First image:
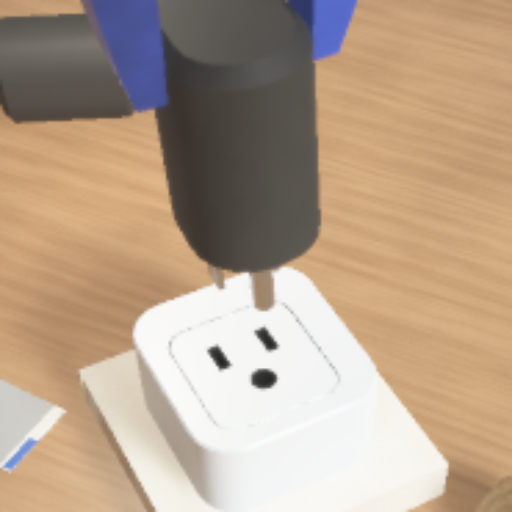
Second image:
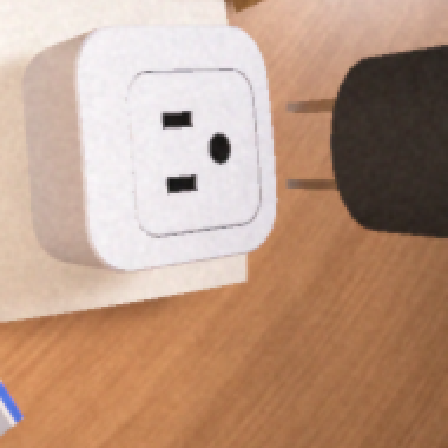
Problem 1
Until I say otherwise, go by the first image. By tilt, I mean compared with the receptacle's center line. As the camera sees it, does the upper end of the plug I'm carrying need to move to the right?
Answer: Yes

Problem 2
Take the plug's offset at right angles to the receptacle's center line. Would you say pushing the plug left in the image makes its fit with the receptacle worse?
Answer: No

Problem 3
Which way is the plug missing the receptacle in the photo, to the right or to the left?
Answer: It's missing it to the right.

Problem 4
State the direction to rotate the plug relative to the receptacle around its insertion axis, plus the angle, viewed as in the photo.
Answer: counterclockwise, 4°

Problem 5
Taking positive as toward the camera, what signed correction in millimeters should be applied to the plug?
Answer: -5.3 mm
